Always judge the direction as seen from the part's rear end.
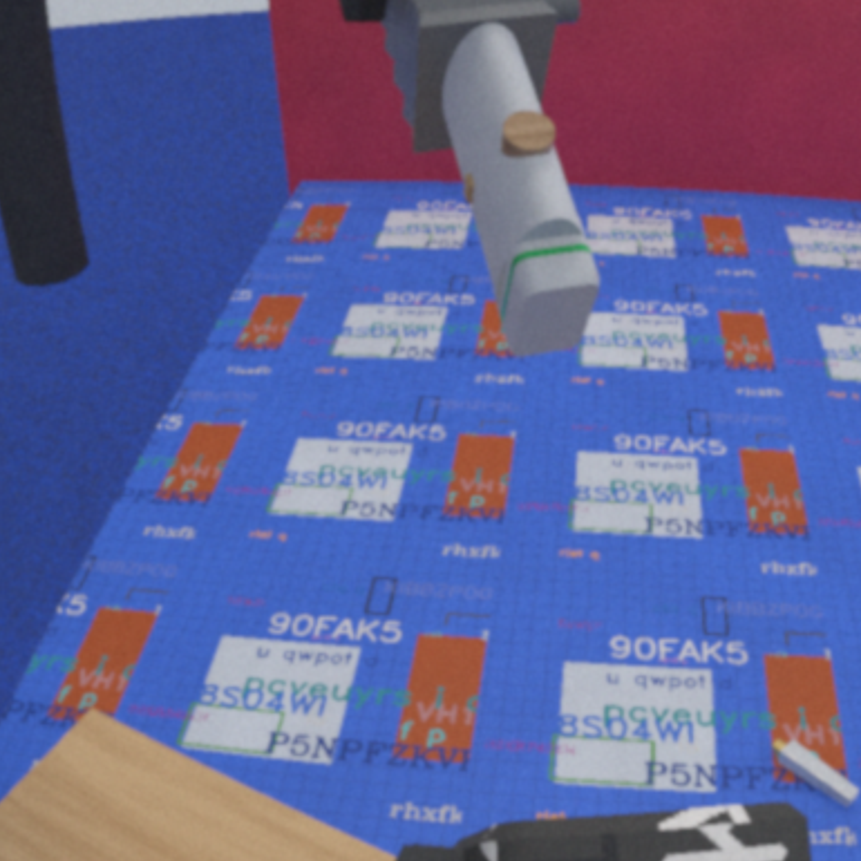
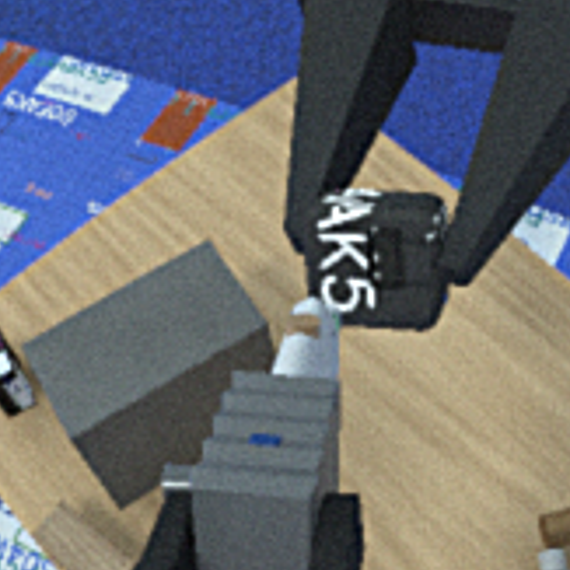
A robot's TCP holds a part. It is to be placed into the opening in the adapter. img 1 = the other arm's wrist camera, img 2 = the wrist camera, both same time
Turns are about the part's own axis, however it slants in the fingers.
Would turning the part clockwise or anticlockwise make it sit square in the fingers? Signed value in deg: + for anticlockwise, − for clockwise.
6
